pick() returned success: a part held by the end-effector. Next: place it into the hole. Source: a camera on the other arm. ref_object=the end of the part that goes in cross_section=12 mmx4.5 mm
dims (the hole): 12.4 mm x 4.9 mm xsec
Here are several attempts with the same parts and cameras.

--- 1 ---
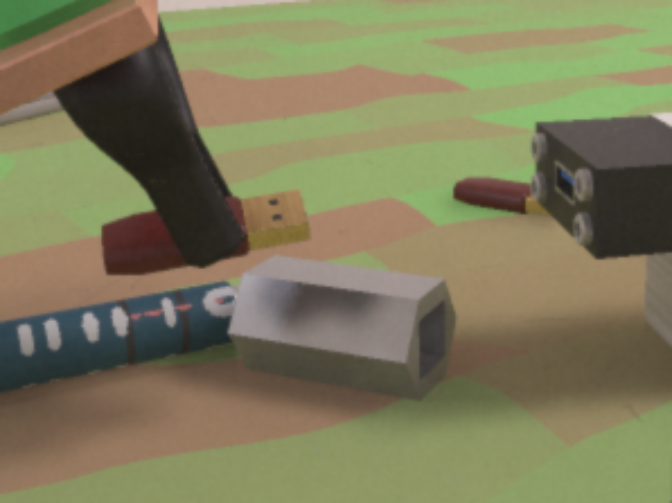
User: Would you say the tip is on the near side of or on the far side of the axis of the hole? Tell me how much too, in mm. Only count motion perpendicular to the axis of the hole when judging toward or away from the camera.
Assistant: 1 mm to the far side
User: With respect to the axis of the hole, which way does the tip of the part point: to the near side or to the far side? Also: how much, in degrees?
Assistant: 0.8° to the near side
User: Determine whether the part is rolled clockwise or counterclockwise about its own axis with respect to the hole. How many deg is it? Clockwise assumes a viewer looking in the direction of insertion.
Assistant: 17.4° clockwise

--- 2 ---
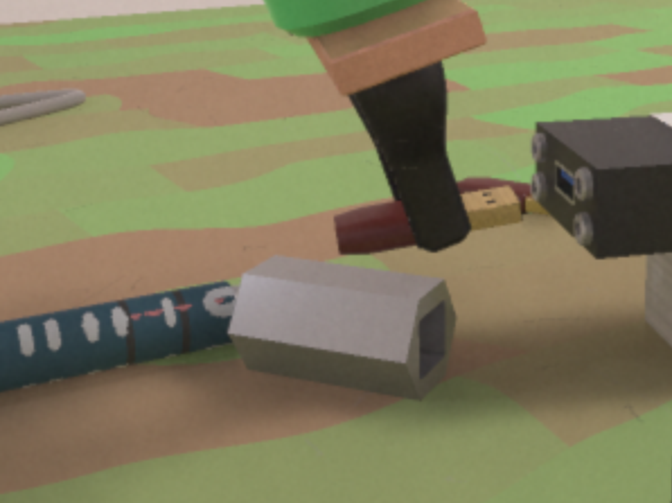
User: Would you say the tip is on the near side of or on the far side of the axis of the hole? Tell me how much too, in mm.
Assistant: 4 mm to the far side
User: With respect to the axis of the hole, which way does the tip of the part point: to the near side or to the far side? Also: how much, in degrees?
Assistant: 6.7° to the near side
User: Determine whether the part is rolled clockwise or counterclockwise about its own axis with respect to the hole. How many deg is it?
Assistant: 0.8° clockwise

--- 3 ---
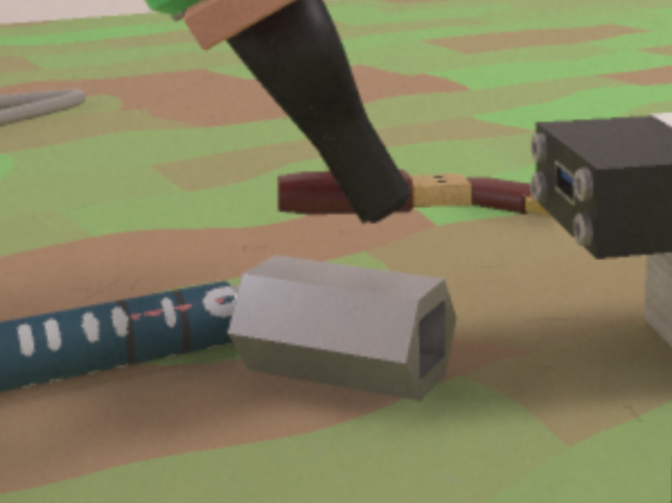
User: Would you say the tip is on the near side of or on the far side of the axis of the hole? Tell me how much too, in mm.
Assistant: 0 mm
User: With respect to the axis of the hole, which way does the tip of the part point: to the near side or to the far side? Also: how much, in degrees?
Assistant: 2.3° to the near side
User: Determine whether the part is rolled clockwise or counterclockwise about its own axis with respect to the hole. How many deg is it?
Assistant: 4.9° counterclockwise

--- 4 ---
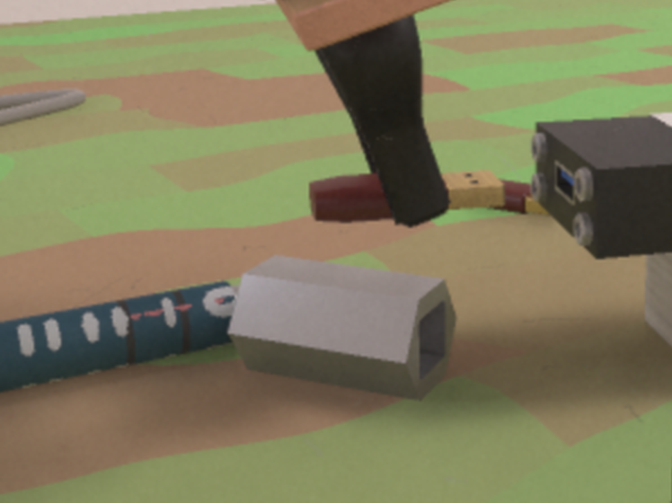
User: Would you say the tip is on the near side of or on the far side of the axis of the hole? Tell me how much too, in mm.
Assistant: 0 mm
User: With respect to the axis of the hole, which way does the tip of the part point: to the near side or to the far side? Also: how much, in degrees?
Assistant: 0.0°
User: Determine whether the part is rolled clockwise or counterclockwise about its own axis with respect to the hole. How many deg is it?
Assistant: 0.0°

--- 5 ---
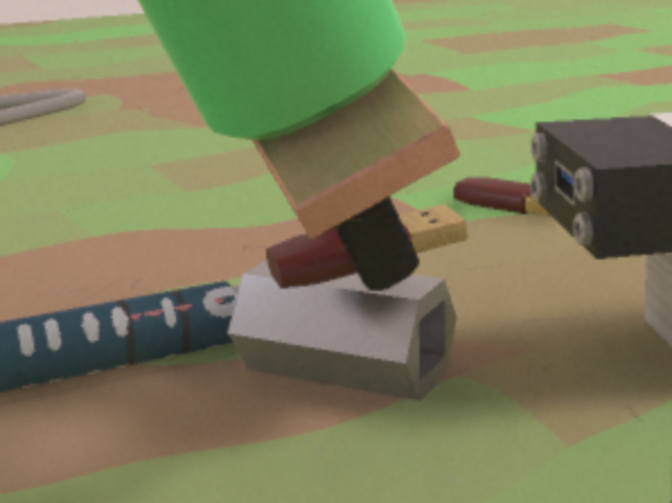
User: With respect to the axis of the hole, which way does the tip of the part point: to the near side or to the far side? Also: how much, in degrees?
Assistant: 6.5° to the far side
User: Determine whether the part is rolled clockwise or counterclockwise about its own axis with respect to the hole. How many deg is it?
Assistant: 0.3° clockwise

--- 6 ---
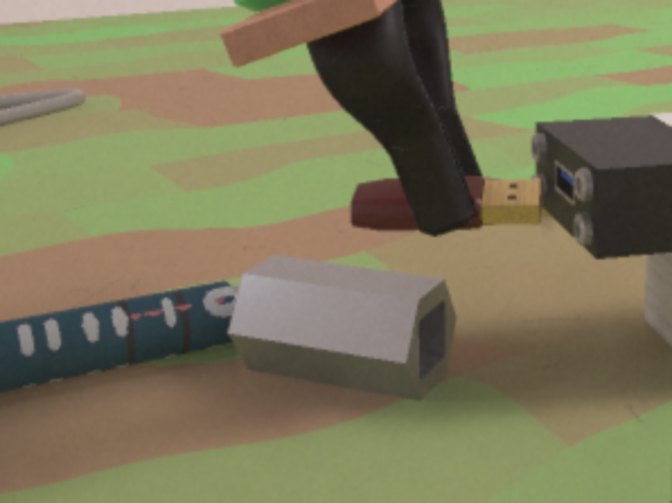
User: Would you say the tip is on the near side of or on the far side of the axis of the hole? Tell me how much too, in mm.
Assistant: 7 mm to the near side
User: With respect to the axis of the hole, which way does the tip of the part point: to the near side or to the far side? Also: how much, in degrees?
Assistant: 18.6° to the near side
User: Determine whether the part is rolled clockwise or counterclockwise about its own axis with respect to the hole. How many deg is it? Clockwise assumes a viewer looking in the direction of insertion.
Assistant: 9.8° clockwise

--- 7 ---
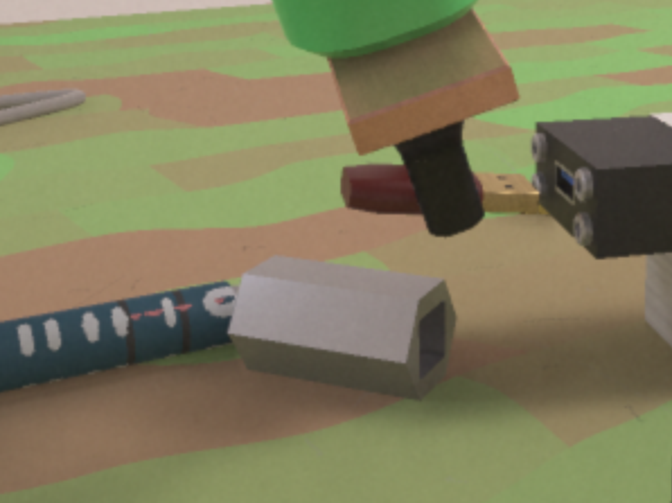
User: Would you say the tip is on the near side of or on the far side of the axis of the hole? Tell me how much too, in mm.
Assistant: 4 mm to the near side
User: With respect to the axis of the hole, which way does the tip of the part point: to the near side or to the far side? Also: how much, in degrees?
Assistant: 2.7° to the far side
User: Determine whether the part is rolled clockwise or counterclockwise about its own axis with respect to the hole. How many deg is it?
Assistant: 3.9° clockwise

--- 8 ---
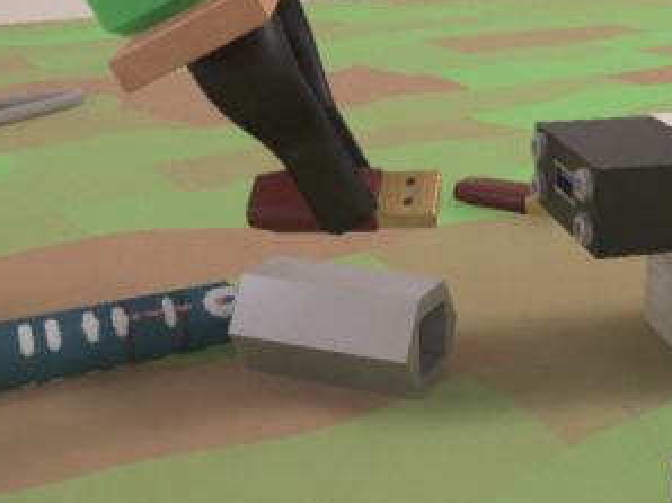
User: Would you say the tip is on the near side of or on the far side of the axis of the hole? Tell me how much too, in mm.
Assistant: 2 mm to the near side
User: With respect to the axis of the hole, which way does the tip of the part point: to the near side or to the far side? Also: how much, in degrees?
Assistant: 19.8° to the near side
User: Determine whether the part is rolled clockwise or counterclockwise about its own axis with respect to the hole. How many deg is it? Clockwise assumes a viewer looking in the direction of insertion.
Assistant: 31.3° clockwise
